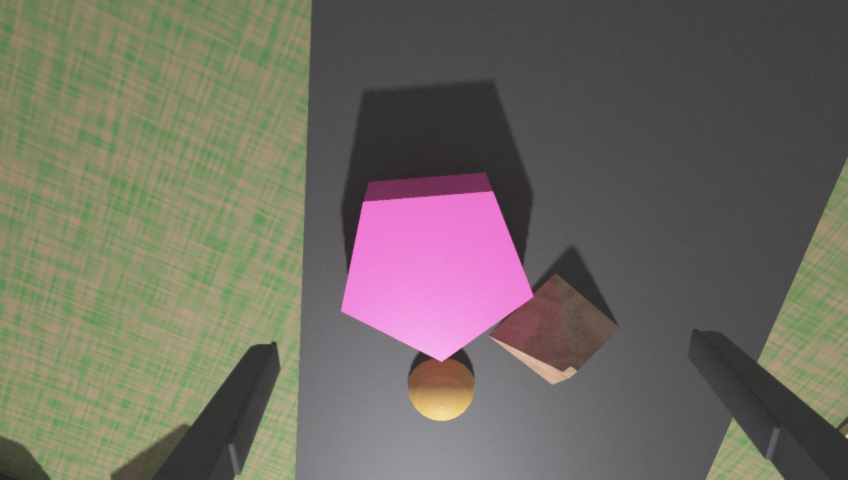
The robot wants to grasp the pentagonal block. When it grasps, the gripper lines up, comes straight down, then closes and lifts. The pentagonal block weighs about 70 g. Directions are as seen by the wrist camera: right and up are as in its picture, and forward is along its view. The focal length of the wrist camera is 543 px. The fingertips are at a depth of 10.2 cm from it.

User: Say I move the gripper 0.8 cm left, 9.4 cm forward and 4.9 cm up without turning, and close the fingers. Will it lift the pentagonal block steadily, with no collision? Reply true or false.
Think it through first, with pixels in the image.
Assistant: Open fingertips: (325, 163) and (539, 156)
Their height above the table: 0.8 cm
Way in: clear.
Between the pads: nothing. They close 0.4 cm to the side of it.
Answer: false

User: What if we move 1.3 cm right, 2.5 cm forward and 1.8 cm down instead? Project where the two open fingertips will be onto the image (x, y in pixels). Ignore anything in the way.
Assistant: (362, 407) and (691, 397)

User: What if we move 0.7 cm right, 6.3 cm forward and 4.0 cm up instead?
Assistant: (357, 179) and (611, 171)
